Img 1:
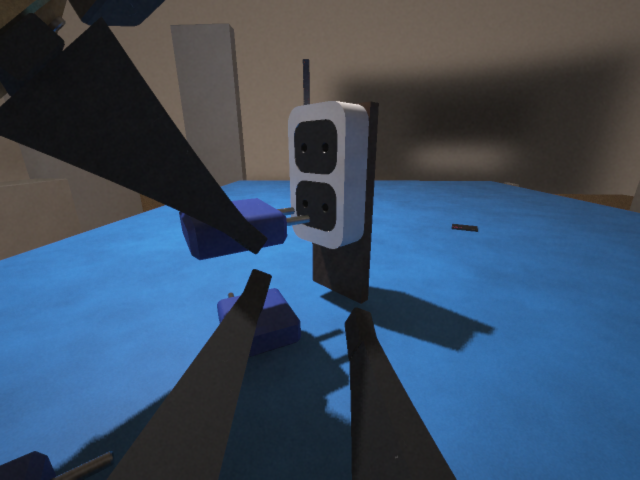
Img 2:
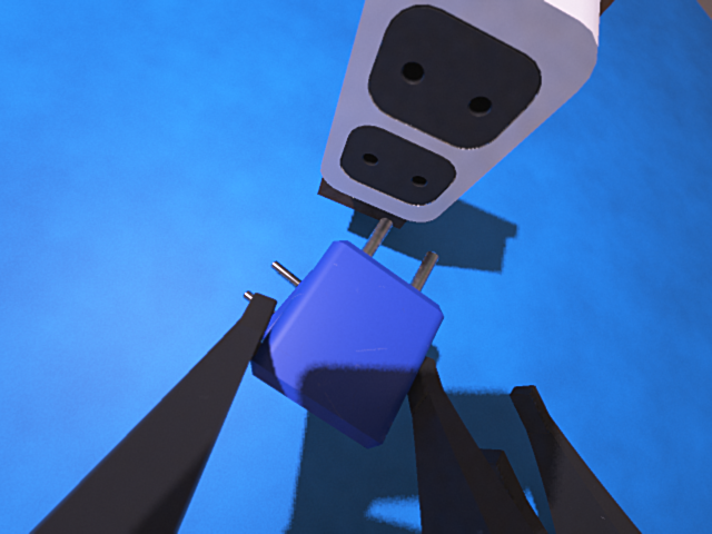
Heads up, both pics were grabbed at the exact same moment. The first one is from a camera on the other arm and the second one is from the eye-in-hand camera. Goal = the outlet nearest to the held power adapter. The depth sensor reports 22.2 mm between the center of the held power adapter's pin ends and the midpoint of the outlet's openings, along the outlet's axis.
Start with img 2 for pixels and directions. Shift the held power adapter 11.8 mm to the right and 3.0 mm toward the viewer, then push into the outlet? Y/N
No. That move goes the wrong way. Swing the held power adapter's rear end 13.3° to the right and 2.1° away from the viewer, pivoting on its tip. Turn it 2.6° anticlockwise, as seen from its rear end. Shift the held power adapter 11.8 mm to the left and 3.0 mm toward the viewer. Then slide it straight in.
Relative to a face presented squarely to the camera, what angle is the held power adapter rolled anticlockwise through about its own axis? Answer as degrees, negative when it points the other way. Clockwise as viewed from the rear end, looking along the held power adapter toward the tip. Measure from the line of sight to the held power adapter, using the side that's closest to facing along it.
-11.7
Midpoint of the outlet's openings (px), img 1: [314, 205]
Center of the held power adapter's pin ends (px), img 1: [300, 214]
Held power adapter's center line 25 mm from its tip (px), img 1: [258, 220]
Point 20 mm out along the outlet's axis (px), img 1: [290, 210]
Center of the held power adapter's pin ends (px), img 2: [410, 238]
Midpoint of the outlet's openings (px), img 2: [394, 170]
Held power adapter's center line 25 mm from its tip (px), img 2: [374, 299]
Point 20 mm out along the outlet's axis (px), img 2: [379, 218]
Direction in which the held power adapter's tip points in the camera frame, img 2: [0.51, -0.78, 0.37]
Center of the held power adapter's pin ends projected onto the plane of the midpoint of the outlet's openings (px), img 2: [425, 185]
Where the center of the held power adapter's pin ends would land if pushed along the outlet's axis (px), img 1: [328, 208]
